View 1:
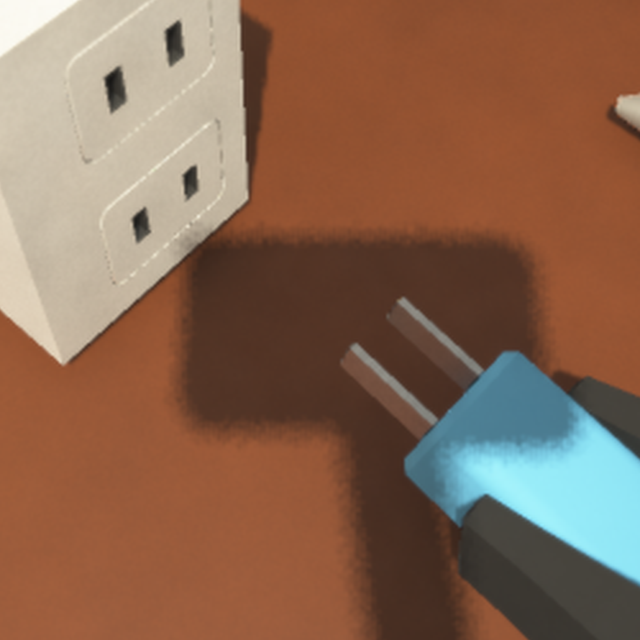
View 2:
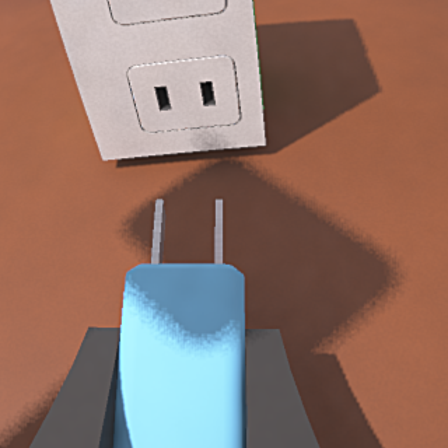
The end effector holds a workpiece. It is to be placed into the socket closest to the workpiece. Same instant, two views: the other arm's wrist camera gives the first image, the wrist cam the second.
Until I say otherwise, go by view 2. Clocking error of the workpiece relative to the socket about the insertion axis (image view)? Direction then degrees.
CW 6.5 deg

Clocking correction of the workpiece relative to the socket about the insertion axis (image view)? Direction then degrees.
CCW 6.5 deg

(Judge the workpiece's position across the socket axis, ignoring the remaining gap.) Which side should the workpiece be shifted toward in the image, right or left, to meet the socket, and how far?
Left, 3.4 mm

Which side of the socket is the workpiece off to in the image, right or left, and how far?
Right, 3.4 mm

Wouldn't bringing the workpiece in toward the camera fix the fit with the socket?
No

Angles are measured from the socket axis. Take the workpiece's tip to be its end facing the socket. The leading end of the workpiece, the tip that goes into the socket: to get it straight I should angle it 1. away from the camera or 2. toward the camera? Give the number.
1

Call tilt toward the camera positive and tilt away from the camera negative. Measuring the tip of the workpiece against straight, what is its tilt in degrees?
+11.5°

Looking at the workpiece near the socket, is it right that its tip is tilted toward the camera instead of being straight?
Yes
